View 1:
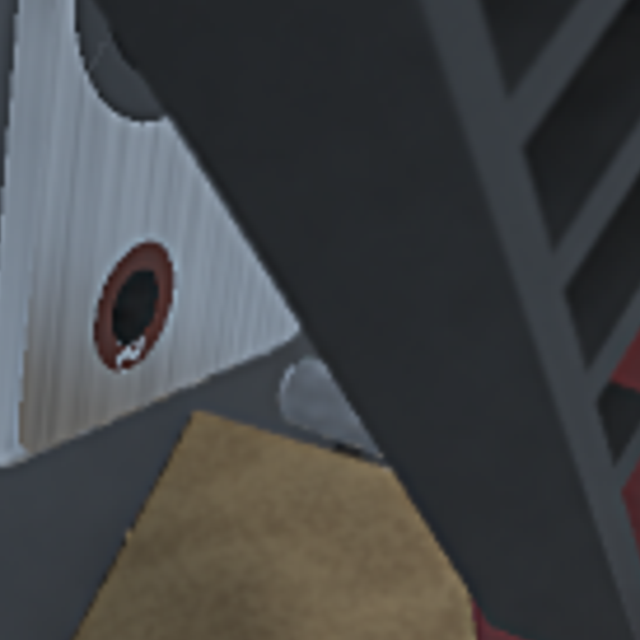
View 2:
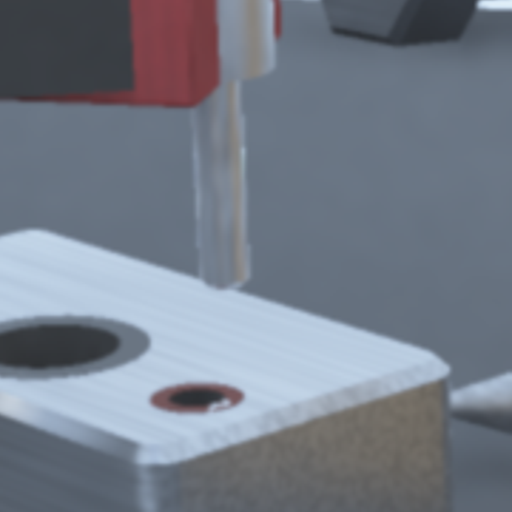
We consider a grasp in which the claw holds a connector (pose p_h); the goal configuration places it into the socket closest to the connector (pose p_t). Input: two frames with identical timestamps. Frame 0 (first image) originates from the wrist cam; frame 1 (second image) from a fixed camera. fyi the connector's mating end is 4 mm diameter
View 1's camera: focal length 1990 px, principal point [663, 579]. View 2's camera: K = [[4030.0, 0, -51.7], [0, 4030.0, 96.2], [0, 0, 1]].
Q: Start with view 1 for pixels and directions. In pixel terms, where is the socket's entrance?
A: [134, 306]

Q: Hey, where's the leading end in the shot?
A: [291, 387]

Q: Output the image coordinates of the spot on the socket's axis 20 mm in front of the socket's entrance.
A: [441, 416]

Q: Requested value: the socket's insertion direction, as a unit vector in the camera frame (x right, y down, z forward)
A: [-0.91, -0.34, 0.23]

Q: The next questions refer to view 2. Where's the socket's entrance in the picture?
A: [196, 398]

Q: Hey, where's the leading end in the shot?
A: [225, 284]

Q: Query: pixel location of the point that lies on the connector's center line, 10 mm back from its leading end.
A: [219, 165]

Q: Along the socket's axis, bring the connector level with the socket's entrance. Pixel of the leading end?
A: [230, 399]

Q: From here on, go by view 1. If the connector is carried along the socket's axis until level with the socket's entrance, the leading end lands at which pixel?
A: [147, 335]

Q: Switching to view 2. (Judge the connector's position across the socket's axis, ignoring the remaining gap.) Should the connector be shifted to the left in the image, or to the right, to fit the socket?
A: It should be shifted to the left.

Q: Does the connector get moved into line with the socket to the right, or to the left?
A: left

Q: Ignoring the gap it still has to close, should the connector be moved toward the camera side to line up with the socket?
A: No

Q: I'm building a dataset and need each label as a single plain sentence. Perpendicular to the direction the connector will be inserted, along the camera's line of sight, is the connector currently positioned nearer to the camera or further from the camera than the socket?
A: It is positioned nearer to the camera.
